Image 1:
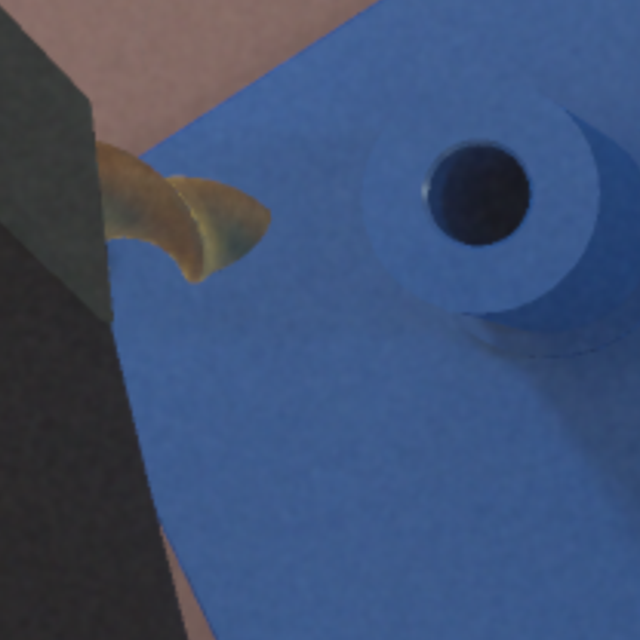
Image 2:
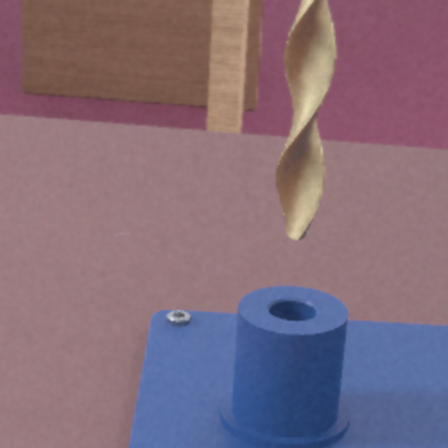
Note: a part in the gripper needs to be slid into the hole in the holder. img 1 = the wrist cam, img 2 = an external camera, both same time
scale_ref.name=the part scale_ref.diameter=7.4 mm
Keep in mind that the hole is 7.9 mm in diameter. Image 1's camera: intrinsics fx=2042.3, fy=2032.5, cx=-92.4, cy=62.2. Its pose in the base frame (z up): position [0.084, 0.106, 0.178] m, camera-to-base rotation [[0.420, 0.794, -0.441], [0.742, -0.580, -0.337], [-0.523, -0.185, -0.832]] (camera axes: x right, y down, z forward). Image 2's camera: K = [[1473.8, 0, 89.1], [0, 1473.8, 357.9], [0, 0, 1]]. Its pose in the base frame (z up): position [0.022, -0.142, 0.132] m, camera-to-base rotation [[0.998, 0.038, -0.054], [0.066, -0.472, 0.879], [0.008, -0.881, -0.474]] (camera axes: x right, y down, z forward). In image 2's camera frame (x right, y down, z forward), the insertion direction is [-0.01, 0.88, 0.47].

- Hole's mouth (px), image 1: x=476, y=194
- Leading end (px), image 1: x=229, y=239
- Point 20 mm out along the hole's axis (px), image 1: x=391, y=156
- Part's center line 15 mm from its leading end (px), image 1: x=138, y=213
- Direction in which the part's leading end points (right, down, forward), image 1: [0.52, 0.19, 0.83]
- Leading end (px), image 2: x=295, y=230
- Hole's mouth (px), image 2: x=292, y=309
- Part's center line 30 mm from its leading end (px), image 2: x=311, y=36
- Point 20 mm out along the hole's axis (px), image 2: x=302, y=197
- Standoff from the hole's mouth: 19.8 mm
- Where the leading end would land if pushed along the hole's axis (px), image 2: x=286, y=345
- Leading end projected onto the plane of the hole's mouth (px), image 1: x=327, y=267
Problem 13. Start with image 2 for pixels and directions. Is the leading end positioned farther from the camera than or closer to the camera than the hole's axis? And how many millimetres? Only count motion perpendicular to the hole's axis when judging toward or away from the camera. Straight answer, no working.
Closer, 13.1 mm
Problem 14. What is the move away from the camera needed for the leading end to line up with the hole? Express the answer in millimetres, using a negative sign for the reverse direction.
+13.1
